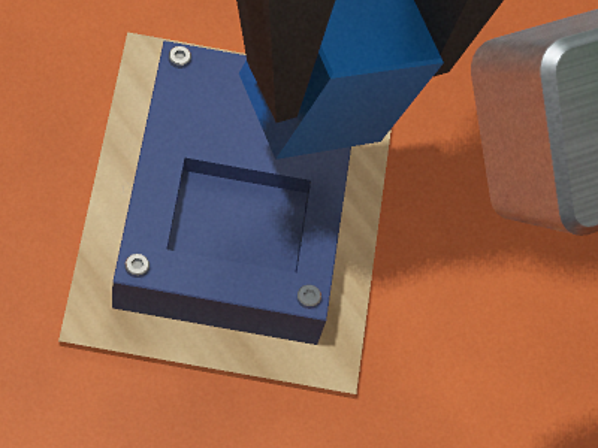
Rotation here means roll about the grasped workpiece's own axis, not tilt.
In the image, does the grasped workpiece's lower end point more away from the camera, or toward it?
Away

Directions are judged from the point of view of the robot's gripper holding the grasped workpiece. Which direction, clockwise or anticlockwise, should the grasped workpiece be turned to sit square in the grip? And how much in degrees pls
0°
